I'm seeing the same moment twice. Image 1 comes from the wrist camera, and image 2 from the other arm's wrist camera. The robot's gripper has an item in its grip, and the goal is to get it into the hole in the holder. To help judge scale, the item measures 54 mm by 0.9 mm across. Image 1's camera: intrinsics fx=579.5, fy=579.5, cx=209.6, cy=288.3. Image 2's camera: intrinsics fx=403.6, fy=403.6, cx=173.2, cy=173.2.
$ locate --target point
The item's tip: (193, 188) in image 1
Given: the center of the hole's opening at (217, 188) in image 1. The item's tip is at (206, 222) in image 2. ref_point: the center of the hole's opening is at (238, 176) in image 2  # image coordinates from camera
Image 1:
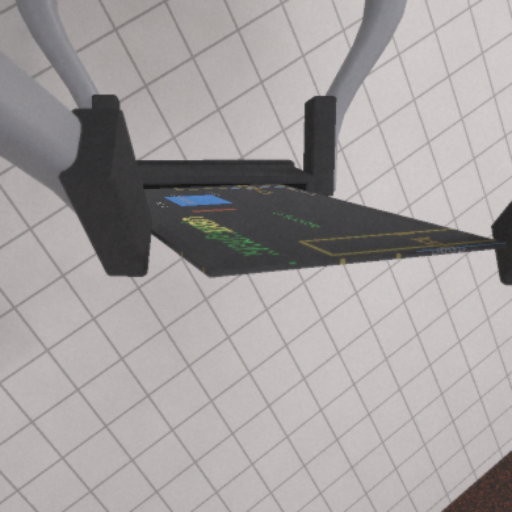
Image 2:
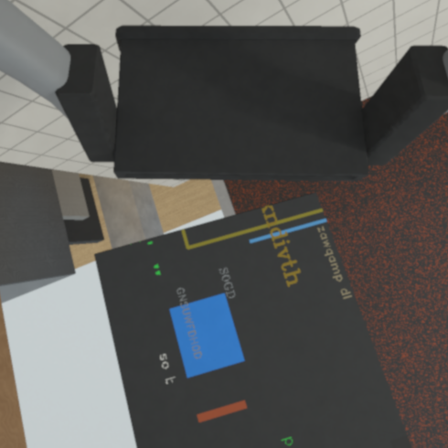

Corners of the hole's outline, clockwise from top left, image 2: (125, 174), (354, 176), (350, 179), (126, 176)
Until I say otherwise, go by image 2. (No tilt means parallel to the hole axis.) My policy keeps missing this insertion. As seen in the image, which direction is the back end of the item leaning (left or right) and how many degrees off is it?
Right, 16 degrees
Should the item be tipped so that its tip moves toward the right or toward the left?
Its tip should move toward the right.
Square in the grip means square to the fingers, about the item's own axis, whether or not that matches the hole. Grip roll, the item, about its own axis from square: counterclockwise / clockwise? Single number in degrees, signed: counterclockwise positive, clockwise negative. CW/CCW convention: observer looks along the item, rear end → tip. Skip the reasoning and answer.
0
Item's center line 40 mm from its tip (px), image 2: (260, 405)
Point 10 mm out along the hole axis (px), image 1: (220, 192)
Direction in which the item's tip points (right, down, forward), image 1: [-0.35, -0.28, 0.89]
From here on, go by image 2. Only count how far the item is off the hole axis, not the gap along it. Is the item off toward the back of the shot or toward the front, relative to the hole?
Toward the front
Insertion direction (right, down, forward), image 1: [-0.07, -0.30, 0.95]
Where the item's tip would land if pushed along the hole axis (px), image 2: (206, 174)
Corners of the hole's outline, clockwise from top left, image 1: (126, 184), (306, 183), (306, 191), (127, 192)
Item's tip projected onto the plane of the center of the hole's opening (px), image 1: (191, 183)
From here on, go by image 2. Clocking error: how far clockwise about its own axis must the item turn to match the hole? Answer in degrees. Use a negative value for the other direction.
0
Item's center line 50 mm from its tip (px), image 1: (270, 218)
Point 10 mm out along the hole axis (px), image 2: (239, 217)
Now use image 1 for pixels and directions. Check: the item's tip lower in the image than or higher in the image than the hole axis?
Higher
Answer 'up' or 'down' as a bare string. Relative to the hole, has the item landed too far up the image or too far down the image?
up
